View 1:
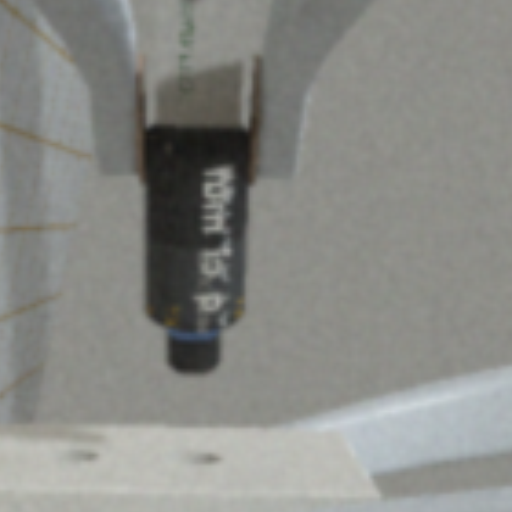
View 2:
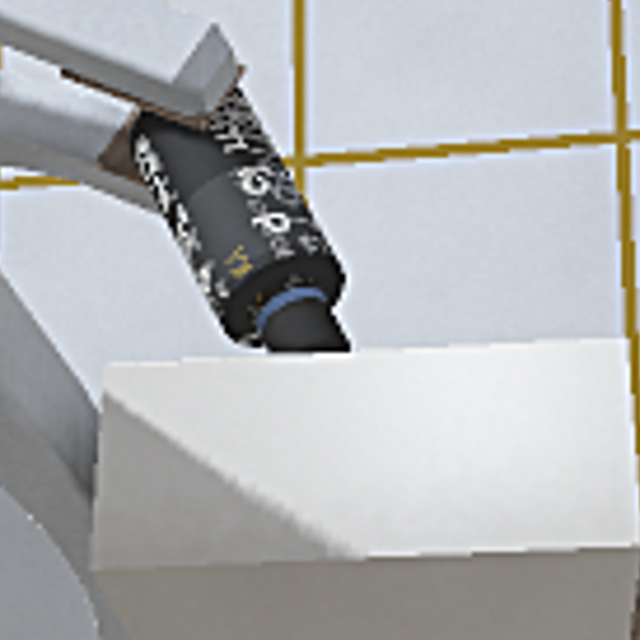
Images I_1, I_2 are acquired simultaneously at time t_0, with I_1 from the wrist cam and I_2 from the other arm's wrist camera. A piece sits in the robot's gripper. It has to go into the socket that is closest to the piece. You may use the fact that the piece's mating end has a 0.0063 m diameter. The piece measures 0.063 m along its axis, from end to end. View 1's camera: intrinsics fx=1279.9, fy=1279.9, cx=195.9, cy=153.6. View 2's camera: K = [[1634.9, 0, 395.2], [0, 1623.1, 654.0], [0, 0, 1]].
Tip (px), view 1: x=193, y=361
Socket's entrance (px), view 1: x=192, y=458
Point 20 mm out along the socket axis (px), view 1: x=195, y=286
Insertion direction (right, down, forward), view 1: [-0.02, 1.00, -0.03]
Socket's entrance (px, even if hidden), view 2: x=359, y=487
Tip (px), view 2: x=318, y=364
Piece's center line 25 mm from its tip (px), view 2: x=202, y=151
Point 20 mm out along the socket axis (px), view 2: x=358, y=278
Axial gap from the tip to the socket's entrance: 12 mm
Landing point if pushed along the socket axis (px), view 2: x=317, y=489
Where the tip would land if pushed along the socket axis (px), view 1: x=191, y=464
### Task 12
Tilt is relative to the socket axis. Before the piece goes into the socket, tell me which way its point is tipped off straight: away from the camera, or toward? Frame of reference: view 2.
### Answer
Toward
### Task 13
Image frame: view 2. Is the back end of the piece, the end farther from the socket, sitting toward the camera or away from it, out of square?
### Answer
Away from it
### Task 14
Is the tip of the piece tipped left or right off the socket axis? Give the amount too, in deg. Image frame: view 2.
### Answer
Right, 24°
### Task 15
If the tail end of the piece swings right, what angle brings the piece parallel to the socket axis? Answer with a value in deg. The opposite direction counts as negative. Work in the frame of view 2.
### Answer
24
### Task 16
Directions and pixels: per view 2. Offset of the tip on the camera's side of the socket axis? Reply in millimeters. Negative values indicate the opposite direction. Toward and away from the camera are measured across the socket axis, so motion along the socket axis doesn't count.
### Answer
0
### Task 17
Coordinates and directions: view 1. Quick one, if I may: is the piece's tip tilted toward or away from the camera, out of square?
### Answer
Away
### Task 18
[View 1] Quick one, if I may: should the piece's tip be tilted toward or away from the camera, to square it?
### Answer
Toward
